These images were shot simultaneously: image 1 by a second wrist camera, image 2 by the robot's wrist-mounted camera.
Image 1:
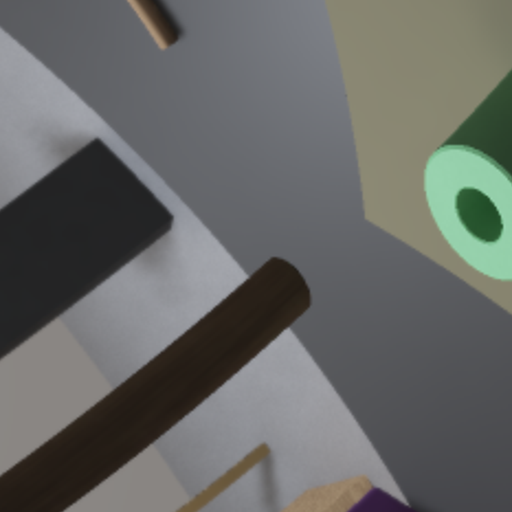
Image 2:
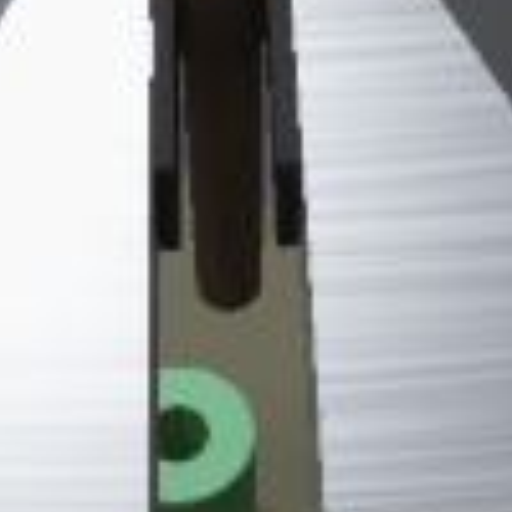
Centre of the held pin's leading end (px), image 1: (291, 282)
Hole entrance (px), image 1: (478, 215)
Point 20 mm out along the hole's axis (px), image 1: (384, 315)
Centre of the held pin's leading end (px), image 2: (229, 283)
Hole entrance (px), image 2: (177, 434)
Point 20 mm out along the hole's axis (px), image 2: (171, 370)
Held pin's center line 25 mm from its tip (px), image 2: (226, 178)
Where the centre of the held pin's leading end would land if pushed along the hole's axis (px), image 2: (231, 374)
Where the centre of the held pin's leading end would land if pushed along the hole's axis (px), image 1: (419, 161)

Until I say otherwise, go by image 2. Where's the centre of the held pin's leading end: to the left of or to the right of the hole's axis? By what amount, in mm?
Right, 7 mm

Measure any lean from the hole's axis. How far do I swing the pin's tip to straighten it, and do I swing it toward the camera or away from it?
2°, toward the camera

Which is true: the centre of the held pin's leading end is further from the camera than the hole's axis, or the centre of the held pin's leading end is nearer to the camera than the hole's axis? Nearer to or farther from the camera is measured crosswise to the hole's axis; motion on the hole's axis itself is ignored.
Further

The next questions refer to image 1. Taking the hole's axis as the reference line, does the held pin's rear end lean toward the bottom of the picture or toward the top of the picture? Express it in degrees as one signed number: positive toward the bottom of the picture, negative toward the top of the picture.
+1
